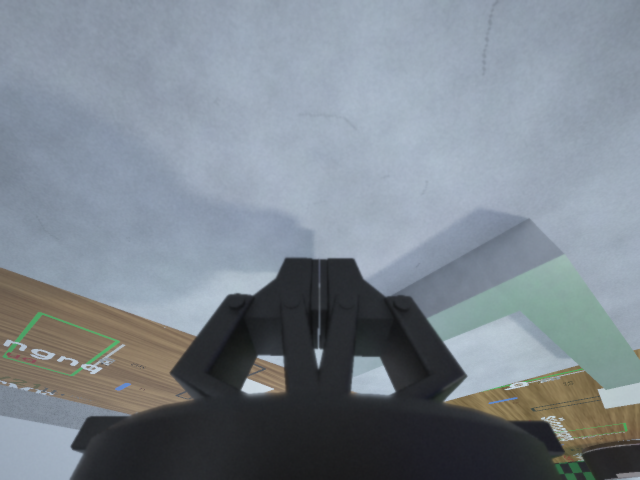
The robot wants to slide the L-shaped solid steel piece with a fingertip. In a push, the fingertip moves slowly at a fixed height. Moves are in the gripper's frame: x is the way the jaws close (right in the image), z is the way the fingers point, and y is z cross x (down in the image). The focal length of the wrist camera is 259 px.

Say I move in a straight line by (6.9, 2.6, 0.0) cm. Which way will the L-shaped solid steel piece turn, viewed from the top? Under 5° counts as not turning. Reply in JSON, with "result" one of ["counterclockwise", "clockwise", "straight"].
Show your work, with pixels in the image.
The push goes from (319, 280) to (479, 320).
In the image, it goes mostly right.
The center of mass is at (511, 324). Projected to the push's height, it's at (515, 330).
The push's line passes through the center of mass.
Pushing right, through the center of mass, slides it with almost no turn.
Answer: {"result": "straight"}
